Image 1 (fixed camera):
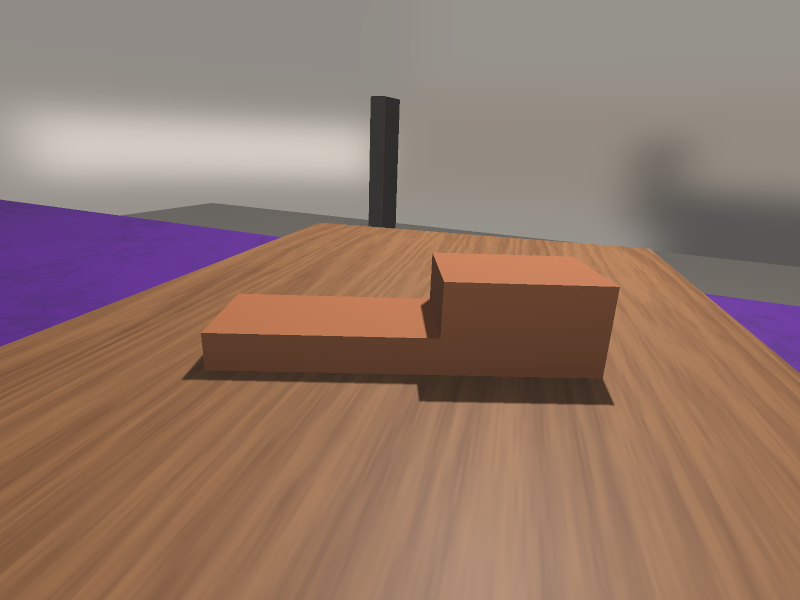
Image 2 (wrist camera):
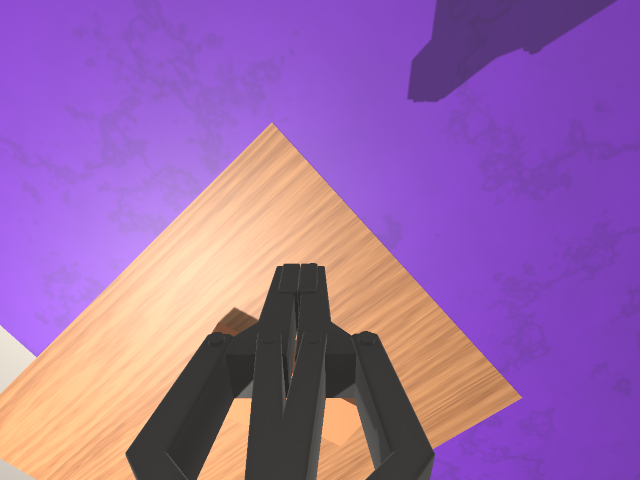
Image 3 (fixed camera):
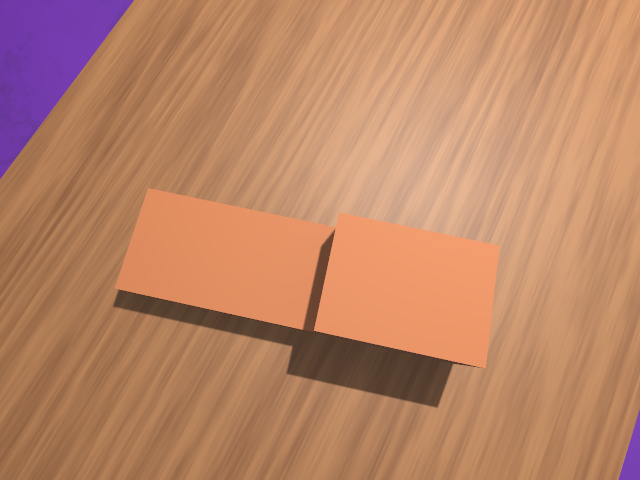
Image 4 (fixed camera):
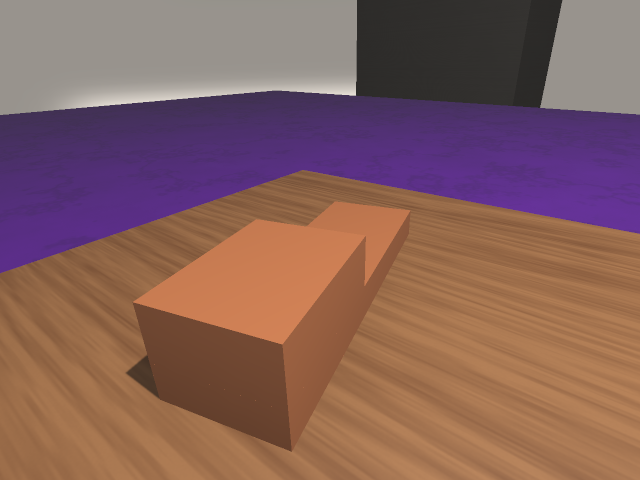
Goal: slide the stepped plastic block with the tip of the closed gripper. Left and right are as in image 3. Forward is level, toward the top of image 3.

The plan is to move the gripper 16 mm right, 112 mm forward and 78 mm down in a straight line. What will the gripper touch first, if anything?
Nothing
